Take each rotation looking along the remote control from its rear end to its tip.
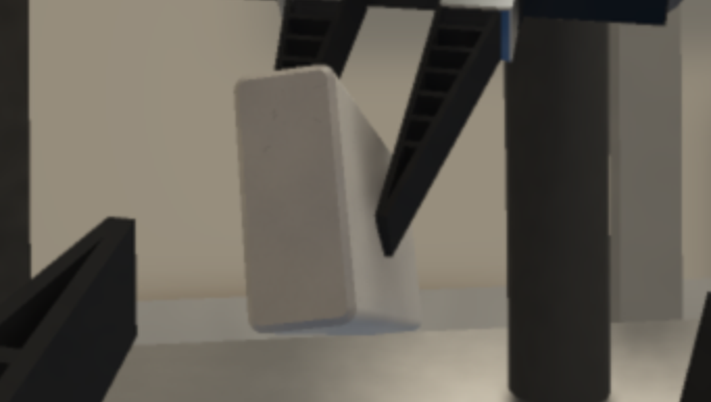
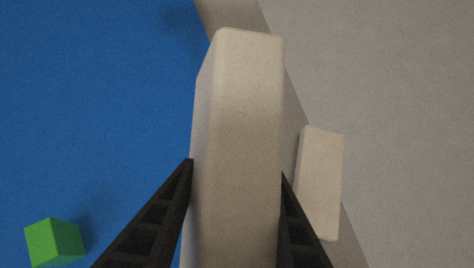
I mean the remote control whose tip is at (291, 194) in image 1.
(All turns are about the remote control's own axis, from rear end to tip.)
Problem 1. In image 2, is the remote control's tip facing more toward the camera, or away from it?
Away

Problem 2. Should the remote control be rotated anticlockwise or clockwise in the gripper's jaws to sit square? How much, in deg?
13.7 degrees anticlockwise

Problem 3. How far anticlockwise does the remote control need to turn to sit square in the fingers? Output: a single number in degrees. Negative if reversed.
13.7

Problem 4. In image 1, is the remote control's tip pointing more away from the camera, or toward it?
Toward
